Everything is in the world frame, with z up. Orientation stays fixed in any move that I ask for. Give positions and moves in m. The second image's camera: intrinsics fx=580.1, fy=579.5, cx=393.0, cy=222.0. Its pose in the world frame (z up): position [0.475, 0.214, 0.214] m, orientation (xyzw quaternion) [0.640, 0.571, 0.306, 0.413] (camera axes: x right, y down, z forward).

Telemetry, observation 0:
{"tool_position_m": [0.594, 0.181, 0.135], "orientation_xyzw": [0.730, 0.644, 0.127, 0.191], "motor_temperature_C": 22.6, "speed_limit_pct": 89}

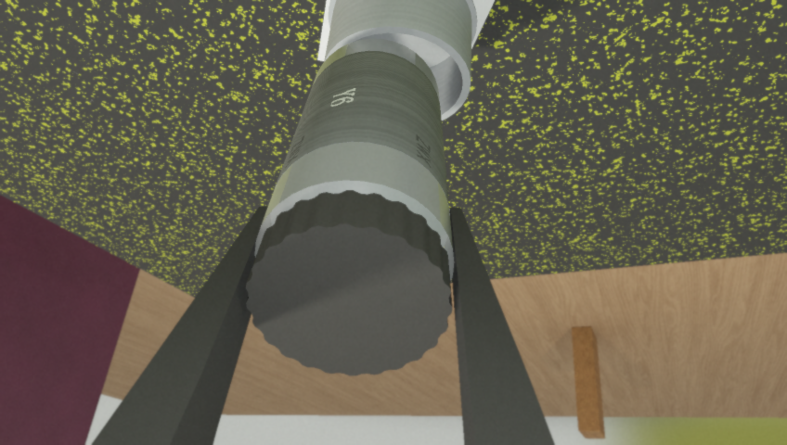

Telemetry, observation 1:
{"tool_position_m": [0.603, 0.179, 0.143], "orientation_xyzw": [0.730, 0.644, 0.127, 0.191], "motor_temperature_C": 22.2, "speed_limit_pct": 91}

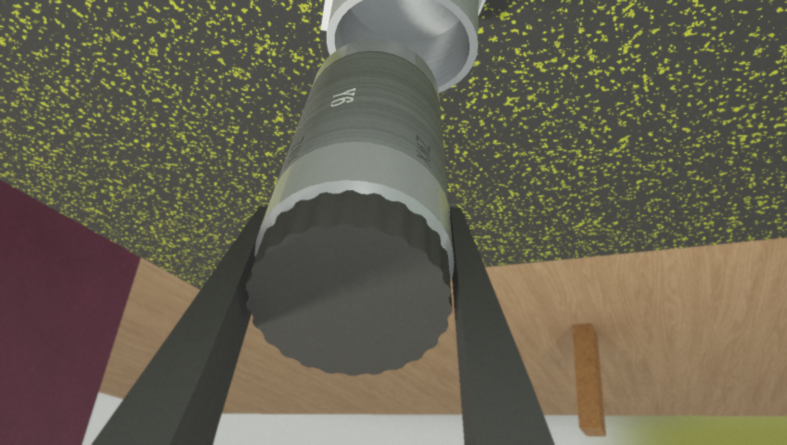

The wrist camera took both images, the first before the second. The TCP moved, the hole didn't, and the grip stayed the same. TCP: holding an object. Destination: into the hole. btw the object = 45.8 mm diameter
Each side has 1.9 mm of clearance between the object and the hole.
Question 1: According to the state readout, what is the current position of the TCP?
[0.603, 0.179, 0.143]
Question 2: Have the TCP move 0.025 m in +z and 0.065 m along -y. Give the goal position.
[0.603, 0.114, 0.168]
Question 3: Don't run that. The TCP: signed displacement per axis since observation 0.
[0.009, -0.002, 0.008]
